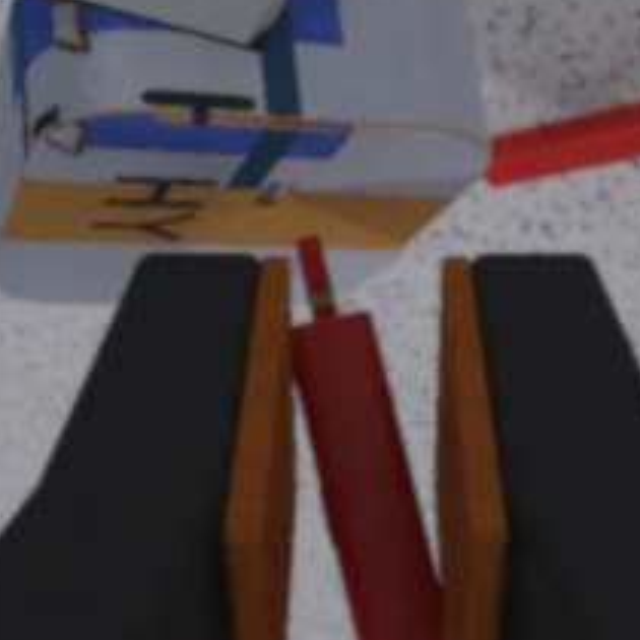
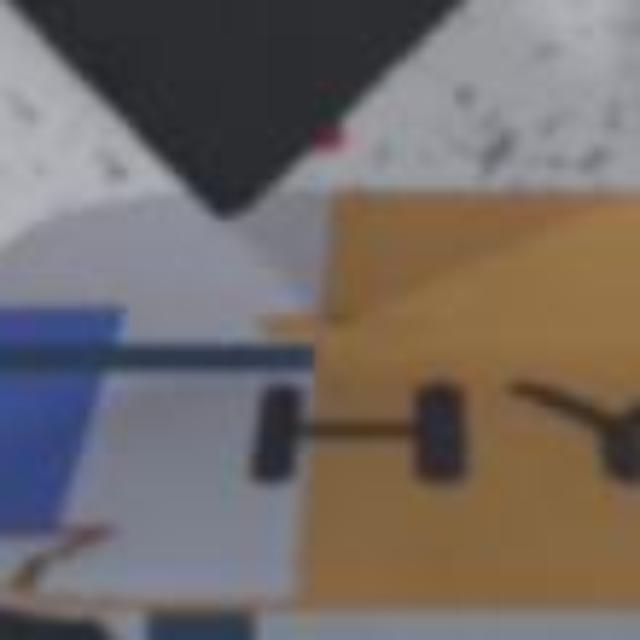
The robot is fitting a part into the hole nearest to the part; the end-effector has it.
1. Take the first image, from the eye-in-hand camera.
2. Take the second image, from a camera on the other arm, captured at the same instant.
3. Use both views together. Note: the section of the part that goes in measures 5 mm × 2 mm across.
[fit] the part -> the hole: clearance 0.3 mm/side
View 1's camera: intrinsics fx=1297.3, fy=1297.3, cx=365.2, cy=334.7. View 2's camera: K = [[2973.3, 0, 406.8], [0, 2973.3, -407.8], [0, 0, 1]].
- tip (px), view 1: (307, 244)
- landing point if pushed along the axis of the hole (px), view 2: (276, 312)
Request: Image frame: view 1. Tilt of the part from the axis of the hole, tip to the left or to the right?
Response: left
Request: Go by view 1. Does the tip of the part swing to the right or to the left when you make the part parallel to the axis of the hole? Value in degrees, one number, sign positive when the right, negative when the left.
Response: 7
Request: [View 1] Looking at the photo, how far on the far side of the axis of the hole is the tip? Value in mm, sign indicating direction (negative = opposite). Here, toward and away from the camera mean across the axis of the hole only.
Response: -1.5
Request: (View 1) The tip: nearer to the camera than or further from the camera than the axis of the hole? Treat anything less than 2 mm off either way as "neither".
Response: neither
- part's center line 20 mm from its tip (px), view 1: (365, 483)
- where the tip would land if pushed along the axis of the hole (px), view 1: (300, 184)
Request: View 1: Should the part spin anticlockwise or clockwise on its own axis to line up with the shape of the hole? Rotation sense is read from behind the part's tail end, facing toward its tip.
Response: clockwise
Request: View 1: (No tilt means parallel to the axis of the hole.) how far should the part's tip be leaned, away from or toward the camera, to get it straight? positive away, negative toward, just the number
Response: +3°
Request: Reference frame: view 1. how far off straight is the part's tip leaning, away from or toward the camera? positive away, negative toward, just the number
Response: -3°
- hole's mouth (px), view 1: (274, 194)
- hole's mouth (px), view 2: (343, 327)
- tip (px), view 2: (275, 150)
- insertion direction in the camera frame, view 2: [0.00, 1.00, 0.06]
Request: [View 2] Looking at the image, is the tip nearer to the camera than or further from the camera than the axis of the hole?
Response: further
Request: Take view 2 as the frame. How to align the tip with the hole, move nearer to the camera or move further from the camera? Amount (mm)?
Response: 1.7 mm nearer
